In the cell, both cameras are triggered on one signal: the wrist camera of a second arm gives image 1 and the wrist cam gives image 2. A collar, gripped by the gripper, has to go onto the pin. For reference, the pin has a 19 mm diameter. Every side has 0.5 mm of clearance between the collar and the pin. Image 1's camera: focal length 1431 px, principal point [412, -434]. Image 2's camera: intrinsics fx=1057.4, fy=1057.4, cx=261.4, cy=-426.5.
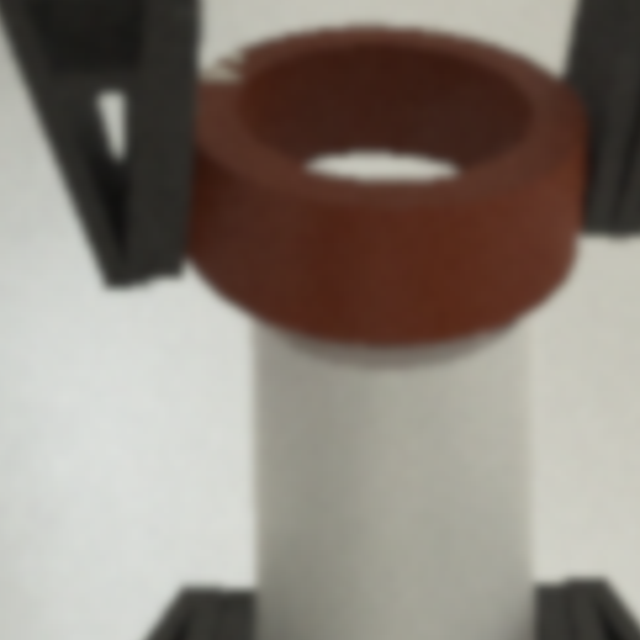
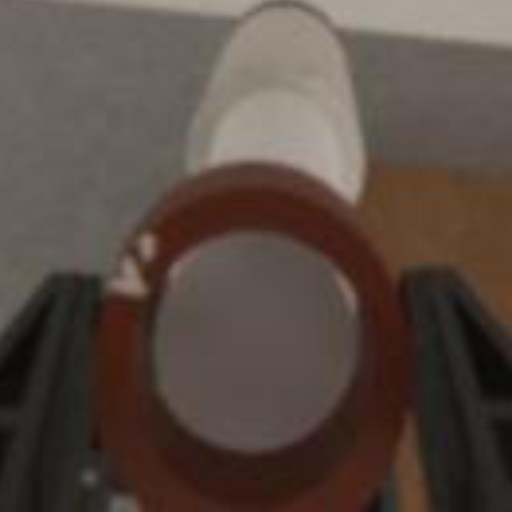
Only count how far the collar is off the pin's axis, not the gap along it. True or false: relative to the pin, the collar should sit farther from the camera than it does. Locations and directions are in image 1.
False
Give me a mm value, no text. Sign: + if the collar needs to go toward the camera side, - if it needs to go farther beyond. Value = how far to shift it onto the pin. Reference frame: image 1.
2.4
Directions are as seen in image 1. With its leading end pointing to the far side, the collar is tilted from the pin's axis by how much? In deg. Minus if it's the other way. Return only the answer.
-0.7
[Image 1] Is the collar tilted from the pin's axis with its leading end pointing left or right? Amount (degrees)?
2.8 degrees left
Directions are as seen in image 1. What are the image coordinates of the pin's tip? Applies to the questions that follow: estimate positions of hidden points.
[392, 277]
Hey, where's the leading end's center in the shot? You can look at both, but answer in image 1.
[380, 228]
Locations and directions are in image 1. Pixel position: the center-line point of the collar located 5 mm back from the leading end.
[383, 157]
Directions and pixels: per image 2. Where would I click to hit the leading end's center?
[252, 322]
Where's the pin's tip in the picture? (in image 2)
[256, 344]
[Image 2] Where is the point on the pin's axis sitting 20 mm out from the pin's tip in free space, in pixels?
[244, 463]
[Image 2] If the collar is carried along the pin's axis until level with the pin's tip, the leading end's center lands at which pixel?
[253, 312]
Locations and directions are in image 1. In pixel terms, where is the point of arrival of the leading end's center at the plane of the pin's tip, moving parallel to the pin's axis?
[380, 257]
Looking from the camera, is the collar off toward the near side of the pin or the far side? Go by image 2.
Near side
